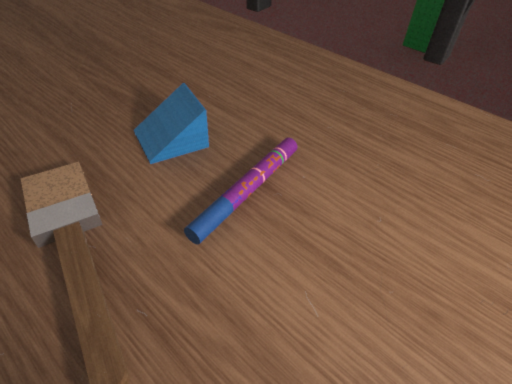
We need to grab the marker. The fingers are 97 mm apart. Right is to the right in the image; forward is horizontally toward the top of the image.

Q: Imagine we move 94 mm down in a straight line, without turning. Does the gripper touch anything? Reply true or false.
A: false
